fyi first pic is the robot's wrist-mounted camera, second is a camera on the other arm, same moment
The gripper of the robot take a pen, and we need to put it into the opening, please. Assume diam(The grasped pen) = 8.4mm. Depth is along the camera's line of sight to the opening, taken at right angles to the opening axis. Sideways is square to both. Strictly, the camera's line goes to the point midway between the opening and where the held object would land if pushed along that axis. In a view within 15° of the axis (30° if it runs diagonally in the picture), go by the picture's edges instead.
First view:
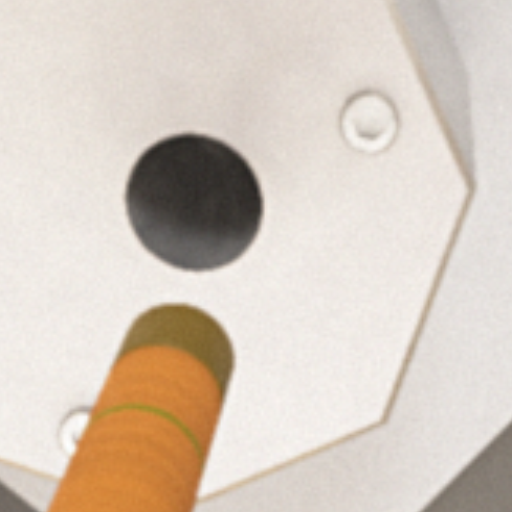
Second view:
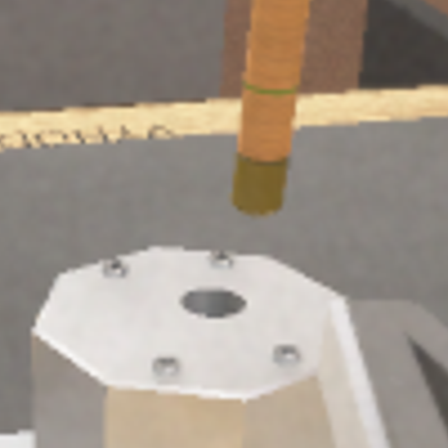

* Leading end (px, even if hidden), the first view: (180, 352)
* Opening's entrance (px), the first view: (194, 204)
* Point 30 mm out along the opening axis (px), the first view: (146, 310)
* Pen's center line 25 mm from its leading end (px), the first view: (129, 491)
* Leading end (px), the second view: (256, 208)
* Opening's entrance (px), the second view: (213, 302)
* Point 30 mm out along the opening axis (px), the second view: (224, 134)
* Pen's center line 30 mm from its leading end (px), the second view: (278, 26)
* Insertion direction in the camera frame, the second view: [0.00, 0.87, 0.49]
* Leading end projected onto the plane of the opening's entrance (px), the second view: (248, 311)
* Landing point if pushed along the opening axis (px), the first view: (206, 283)
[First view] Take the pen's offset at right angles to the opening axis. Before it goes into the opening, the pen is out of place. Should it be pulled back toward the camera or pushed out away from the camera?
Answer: Pulled back
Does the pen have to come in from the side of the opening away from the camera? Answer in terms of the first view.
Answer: Yes
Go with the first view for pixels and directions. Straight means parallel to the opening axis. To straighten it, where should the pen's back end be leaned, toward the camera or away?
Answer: It should be leaned toward the camera.
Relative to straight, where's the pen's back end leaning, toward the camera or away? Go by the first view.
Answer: It's leaning away from the camera.
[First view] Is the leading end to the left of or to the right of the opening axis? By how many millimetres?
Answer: Right, 3 mm
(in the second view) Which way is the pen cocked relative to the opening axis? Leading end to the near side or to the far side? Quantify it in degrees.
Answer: Far side, 2°
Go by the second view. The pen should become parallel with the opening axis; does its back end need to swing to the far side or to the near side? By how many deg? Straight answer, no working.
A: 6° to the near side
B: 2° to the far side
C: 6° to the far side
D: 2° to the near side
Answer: B
